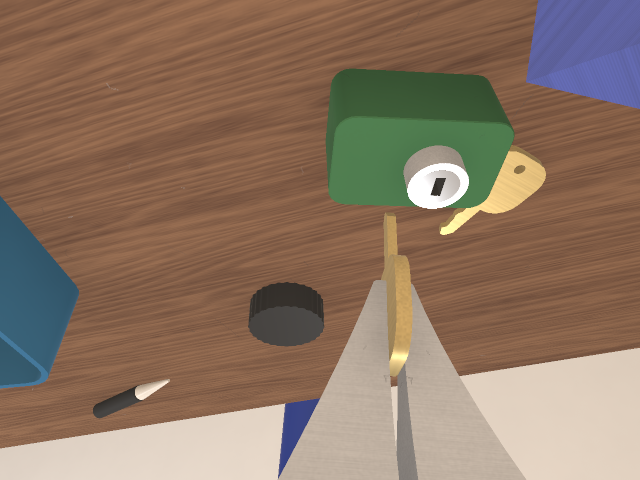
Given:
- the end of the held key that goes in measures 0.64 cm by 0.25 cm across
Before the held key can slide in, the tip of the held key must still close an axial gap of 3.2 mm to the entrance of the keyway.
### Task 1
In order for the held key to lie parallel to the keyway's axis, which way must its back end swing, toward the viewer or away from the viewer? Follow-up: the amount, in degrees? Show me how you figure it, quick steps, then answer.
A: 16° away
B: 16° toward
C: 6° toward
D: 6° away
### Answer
If it were straight, the held key would be seen about 46° from end-on
It's seen about 52° from end-on
Its back end leans 52 - 46 = 6° away from the viewer, so its tip points toward the viewer
Final answer: C
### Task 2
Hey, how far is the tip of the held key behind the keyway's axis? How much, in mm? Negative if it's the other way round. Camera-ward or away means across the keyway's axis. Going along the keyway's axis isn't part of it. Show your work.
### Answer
Tip at (389, 214), keyway at (438, 186)
Gap along the axis ≈ 3.2 mm
Pushed straight in, it lands at (387, 207)
Its miss has a component of 8.2 px away from the viewer
Scale that way ≈ 2.46 px/mm
Offset = 8.2 / 2.46 = 3.3 mm
Final answer: 3.3
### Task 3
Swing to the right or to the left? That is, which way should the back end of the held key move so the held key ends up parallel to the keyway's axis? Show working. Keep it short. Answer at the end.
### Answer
Tip at (389, 214)
30 mm back along its center line: (392, 307)
If it were straight, that would be at (404, 300)
The difference has a component of 13.7 px to the left
At about 4.01 px/mm, that's 13.7 / 4.01 = 3.4 mm
Its back end leans asin(3.4 / 30) = 7° that way, so its tip points to the right
Final answer: right
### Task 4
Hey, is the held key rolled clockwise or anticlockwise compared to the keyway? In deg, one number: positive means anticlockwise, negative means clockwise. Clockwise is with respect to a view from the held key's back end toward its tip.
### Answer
0
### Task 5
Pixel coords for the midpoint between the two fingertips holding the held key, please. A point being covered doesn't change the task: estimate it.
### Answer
(391, 285)
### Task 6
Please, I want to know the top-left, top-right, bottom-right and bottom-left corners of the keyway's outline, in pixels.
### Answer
(436, 177), (446, 178), (439, 195), (430, 195)
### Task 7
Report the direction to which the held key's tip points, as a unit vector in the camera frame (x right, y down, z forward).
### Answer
[0.06, -0.81, 0.58]
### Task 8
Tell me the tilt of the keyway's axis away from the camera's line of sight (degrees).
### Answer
44°
